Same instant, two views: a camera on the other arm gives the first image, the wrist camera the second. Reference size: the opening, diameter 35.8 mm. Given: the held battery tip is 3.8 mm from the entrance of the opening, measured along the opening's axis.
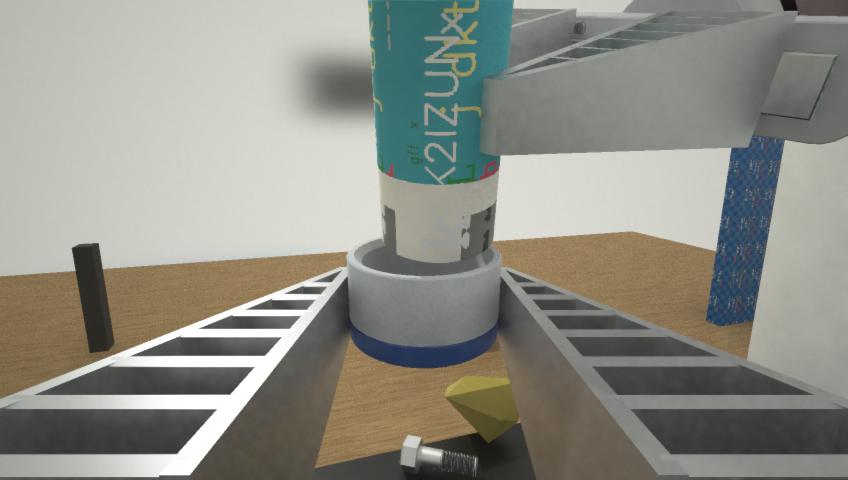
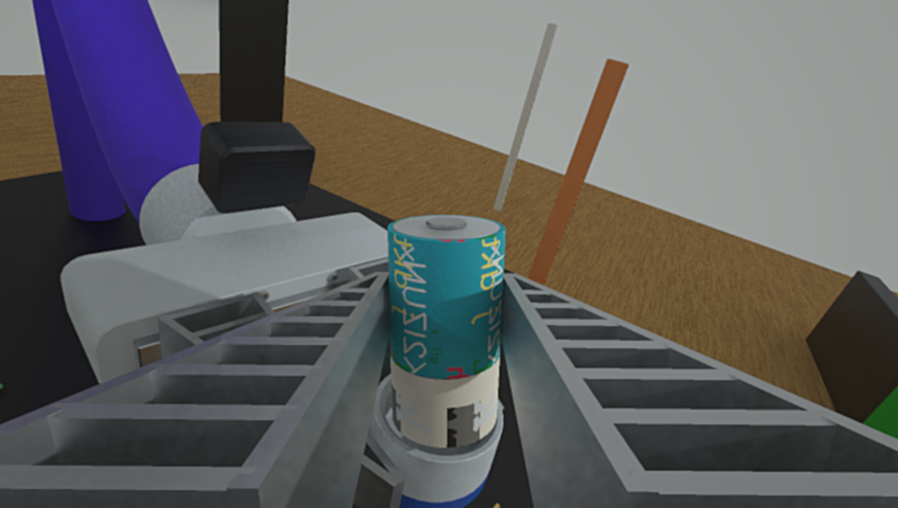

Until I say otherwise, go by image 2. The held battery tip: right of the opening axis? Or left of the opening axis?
Right
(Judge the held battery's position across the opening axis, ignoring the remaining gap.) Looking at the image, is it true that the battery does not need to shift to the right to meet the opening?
Yes
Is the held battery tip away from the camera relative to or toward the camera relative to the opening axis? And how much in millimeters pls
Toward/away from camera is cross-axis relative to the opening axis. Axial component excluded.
Toward, 6.4 mm
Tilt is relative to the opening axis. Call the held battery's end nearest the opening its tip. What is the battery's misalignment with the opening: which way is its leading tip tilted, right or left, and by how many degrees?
Right, 11 degrees
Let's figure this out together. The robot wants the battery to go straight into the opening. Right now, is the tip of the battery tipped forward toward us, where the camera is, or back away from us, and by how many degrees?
Forward toward us, 8 degrees.
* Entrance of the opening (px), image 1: (424, 251)
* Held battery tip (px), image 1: (437, 234)
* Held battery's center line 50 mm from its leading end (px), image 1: (439, 51)
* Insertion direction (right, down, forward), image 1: [0.00, 0.96, 0.27]
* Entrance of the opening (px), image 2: (439, 406)
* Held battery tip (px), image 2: (444, 413)
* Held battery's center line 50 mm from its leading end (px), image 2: (446, 263)
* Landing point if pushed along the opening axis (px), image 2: (442, 421)
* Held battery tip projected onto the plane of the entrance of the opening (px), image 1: (437, 246)
